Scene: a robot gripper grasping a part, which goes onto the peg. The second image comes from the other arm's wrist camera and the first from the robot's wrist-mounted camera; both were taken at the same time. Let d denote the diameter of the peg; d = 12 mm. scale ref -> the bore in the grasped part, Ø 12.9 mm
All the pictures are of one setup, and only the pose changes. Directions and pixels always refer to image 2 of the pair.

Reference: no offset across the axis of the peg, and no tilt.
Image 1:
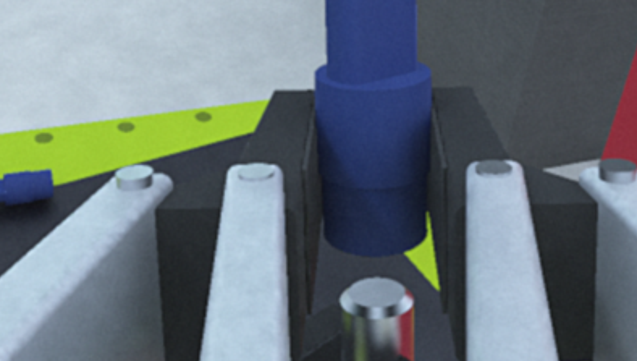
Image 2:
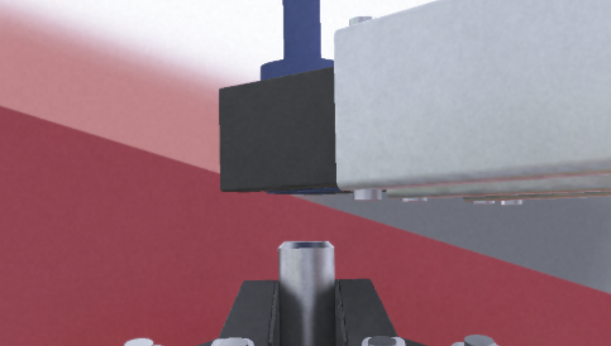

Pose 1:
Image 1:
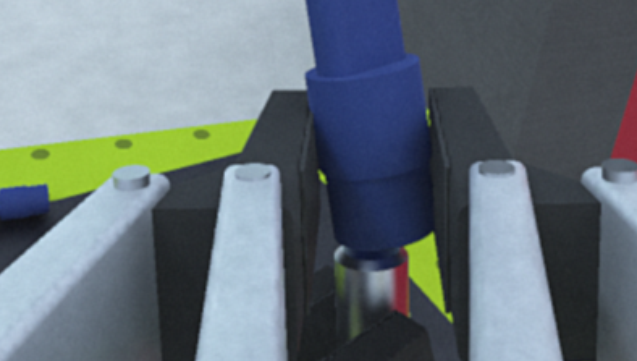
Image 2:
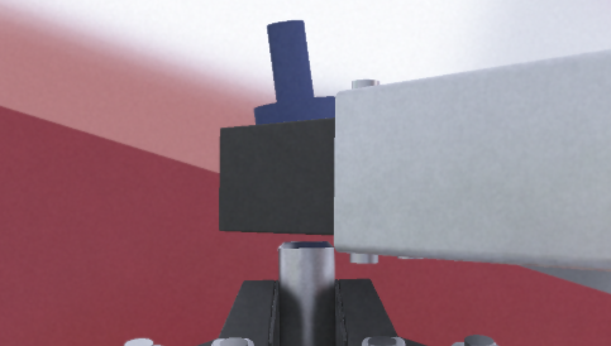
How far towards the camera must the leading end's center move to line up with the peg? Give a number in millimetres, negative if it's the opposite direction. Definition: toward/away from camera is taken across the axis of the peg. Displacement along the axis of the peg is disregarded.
2.0

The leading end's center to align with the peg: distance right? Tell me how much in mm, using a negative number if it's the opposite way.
-1.4

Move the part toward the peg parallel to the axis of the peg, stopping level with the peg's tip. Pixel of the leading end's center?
[312, 241]

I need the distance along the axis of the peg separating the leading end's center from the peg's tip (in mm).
2.9 mm
